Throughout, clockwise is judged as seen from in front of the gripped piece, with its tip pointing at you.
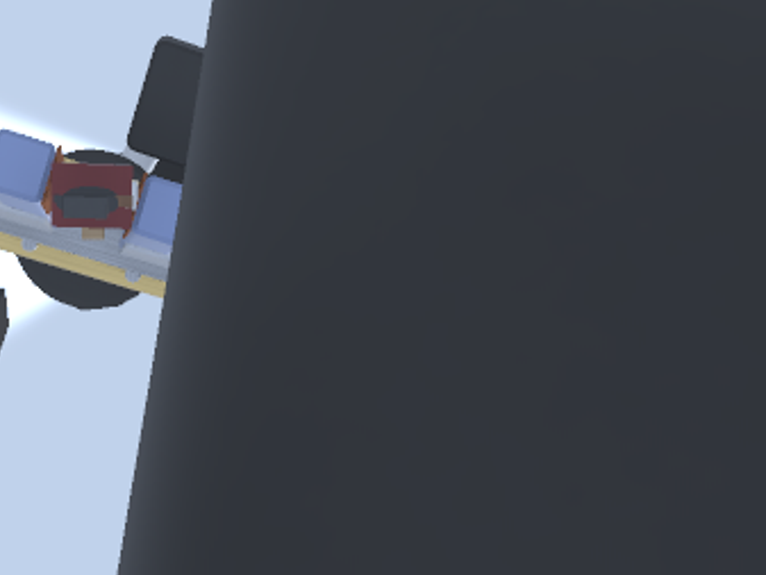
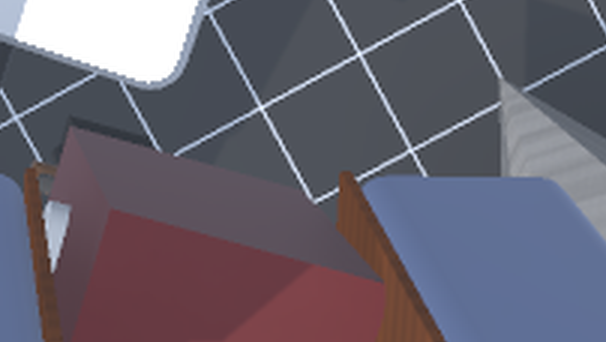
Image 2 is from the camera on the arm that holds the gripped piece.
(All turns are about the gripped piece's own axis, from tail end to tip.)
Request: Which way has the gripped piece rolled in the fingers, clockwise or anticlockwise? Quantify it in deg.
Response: 15 degrees anticlockwise
